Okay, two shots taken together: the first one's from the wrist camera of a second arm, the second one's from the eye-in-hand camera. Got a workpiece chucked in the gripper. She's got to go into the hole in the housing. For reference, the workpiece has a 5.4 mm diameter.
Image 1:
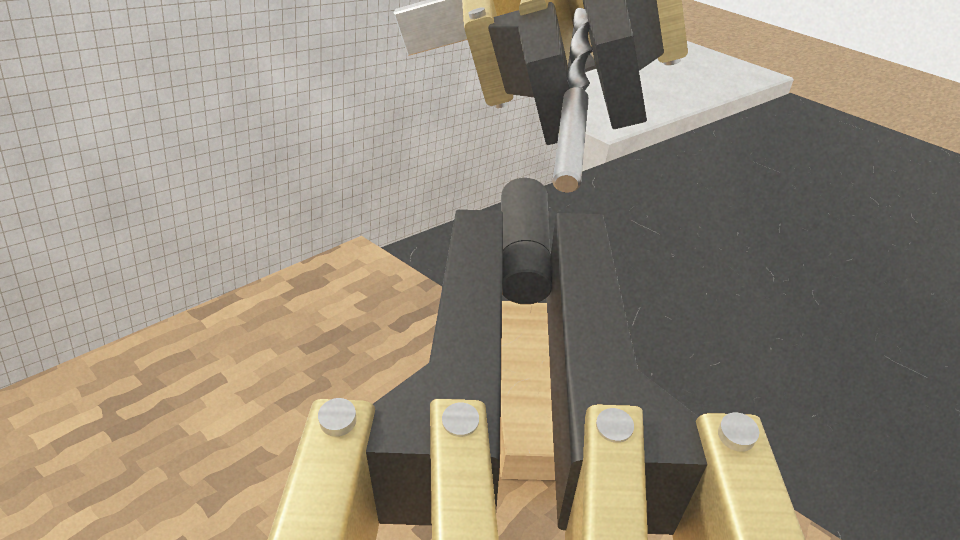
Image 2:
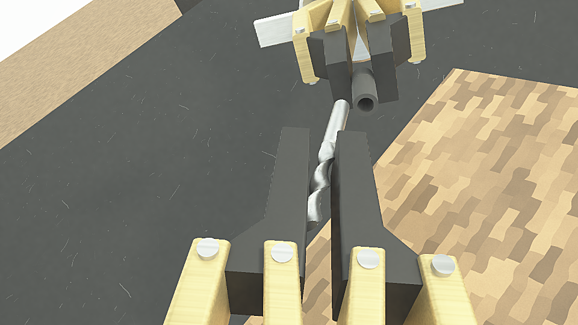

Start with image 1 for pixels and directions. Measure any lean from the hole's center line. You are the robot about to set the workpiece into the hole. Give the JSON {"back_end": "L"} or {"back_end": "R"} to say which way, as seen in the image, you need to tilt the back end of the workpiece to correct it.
{"back_end": "L"}
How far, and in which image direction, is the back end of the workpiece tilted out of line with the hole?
7° to the right
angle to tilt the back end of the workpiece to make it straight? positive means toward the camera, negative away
-2°
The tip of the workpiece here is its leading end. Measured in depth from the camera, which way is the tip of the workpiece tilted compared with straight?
Away from the camera
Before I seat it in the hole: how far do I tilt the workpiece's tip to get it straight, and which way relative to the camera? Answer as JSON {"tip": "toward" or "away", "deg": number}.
{"tip": "toward", "deg": 2}
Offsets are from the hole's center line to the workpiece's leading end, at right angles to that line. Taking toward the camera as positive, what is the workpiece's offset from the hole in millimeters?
1 mm
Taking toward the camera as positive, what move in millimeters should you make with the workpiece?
-1 mm
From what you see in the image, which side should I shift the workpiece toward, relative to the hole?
The left
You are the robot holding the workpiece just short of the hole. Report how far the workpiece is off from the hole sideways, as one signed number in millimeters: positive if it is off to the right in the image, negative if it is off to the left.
+8 mm
